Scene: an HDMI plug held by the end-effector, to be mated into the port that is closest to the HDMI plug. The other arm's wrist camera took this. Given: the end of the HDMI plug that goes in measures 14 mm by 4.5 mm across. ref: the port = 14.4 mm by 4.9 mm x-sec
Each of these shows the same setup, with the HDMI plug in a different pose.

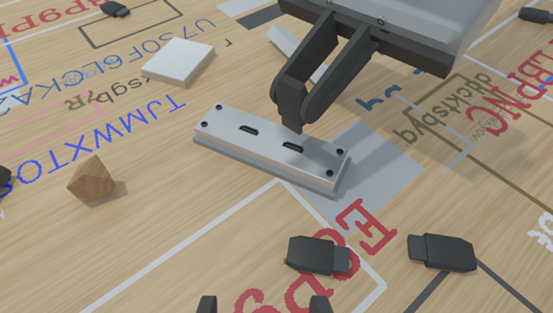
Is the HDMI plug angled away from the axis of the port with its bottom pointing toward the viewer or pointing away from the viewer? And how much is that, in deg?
toward, 1°
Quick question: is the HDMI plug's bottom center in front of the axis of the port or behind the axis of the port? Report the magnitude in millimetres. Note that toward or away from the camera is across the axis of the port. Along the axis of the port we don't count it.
in front, 4.4 mm
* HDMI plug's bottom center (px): [293, 127]
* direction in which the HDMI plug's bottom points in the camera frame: [0.06, 0.61, 0.79]
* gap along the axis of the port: 23.5 mm

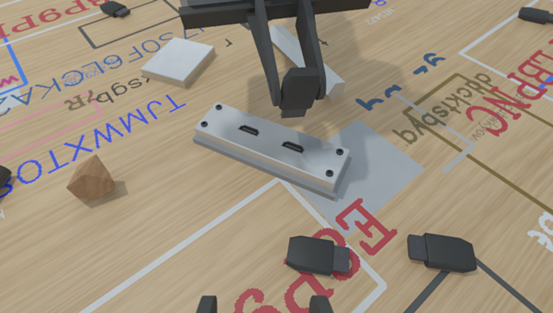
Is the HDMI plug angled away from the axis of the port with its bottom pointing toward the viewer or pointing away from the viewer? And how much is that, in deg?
away, 6°
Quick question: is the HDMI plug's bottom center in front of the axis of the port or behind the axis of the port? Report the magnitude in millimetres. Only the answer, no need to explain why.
in front, 0.8 mm
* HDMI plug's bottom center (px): [292, 114]
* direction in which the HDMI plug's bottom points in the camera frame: [-0.14, 0.50, 0.86]
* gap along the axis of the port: 30.9 mm
